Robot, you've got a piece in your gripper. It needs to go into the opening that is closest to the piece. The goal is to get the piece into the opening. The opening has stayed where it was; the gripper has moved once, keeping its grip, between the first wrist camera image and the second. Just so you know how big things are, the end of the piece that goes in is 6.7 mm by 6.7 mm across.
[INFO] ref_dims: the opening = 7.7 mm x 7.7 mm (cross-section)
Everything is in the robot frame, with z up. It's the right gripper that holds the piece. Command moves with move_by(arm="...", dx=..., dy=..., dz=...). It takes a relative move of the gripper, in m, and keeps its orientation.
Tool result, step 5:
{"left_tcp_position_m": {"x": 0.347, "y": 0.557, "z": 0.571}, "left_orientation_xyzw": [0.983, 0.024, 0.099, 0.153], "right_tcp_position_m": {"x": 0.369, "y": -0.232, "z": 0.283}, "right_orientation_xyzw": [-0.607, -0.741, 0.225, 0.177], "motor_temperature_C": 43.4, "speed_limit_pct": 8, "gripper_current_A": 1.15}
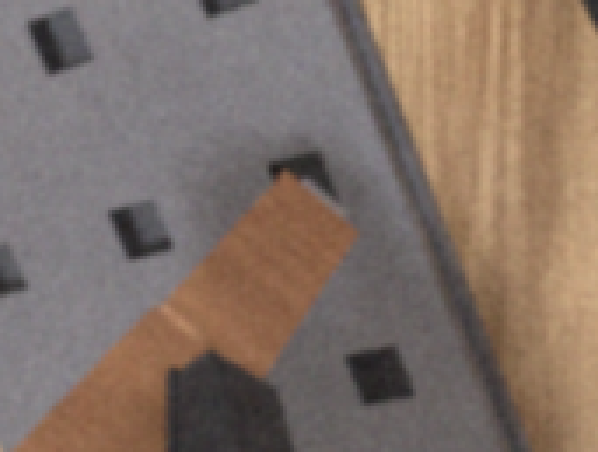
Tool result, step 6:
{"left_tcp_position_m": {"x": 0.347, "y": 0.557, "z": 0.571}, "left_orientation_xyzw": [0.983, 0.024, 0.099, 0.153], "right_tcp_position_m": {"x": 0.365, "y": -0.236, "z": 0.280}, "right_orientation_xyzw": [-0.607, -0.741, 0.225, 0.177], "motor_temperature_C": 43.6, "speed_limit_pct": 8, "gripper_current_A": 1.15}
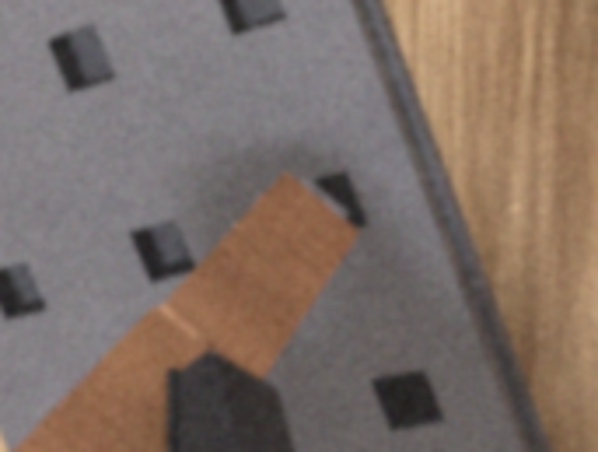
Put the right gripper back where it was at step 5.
move_by(arm="right", dx=0.004, dy=0.004, dz=0.003)
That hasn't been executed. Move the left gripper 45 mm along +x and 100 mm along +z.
move_by(arm="left", dx=0.045, dy=0.000, dz=0.100)
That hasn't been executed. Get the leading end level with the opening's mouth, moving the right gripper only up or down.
move_by(arm="right", dx=0.000, dy=0.000, dz=-0.009)
